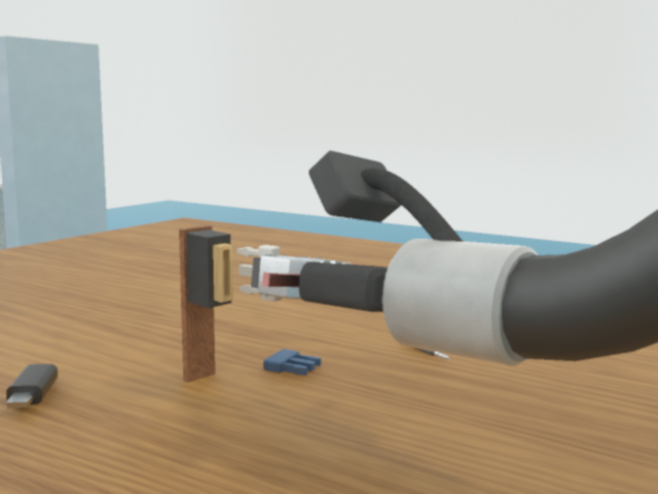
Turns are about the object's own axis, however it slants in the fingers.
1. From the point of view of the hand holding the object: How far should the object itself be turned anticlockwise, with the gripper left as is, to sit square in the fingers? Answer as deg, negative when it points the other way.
-11

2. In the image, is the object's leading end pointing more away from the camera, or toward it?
away
